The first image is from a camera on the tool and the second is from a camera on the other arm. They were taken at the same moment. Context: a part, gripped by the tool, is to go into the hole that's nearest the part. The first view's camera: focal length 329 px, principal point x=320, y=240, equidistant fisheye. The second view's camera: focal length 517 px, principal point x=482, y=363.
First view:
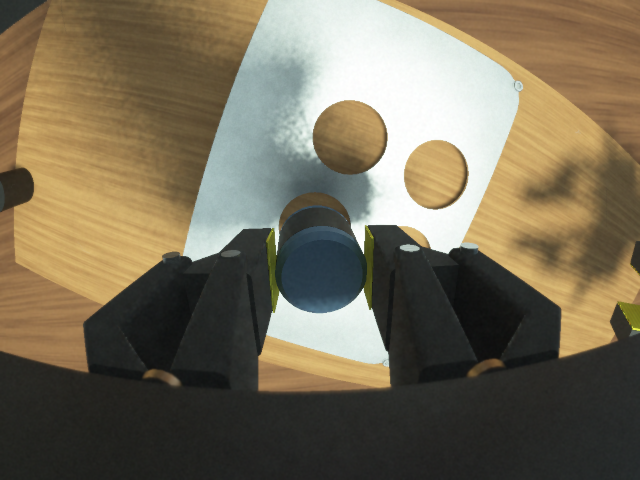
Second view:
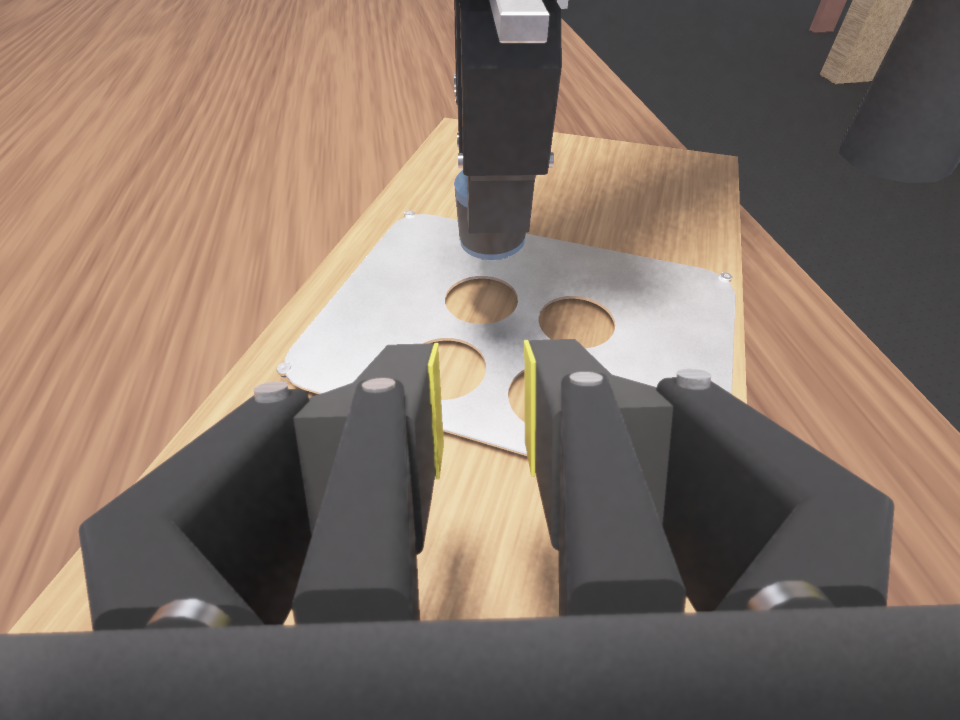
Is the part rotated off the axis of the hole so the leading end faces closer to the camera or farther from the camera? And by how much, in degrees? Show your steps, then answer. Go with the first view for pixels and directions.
If it were straight, the part would be seen about 19° from end-on
It's seen about 22° from end-on
Its rear end leans 22 - 19 = 3° farther from the camera, so its leading end points closer to the camera
Answer: 3 degrees closer

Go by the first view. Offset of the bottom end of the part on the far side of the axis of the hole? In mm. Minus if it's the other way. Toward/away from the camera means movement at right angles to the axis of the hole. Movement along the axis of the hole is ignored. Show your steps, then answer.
The first view: leading end at x=315, y=239, hole at x=314, y=228
The second view: leading end at x=492, y=242, hole at x=481, y=298
Let g be the gap along the axis, d the offset away from the first view's camera, and s the offset to the right in the first view
s ≈ 0.2 mm
In the first view it looks 4.5 mm out along the axis: 0.29 g + 0.96 d = 4.5
In the second view it looks 24.8 mm out along the axis: 0.76 g - 0.04 d - 0.65 s = 24.8
Solving: g = 32.5 mm, d = -5.1 mm
Answer: -5.1

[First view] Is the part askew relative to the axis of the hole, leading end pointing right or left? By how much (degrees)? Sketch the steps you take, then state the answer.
Leading end at x=315, y=239
30 mm back along its center line: x=321, y=274
If it were straight, that would be at x=317, y=271
The difference has a component of 4.4 px right
At about 3.26 px/mm, that's 4.4 / 3.26 = 1.3 mm
Its rear end leans asin(1.3 / 30) = 2° that way, so its leading end points left
Answer: 2 degrees left

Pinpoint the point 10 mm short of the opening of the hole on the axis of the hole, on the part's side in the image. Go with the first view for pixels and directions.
x=315, y=234

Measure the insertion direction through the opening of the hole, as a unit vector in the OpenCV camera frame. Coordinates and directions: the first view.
[-0.03, -0.32, 0.95]

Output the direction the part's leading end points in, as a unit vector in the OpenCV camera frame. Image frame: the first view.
[-0.07, -0.36, 0.93]

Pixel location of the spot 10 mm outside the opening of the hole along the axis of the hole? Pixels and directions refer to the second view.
x=481, y=282

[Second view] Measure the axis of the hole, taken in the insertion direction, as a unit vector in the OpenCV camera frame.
[0.00, 0.67, 0.74]

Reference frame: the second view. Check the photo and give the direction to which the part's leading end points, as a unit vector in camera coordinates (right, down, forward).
[0.05, 0.63, 0.77]

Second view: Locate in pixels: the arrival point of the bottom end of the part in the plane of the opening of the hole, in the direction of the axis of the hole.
x=491, y=298

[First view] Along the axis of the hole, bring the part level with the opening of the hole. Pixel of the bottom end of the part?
x=314, y=217
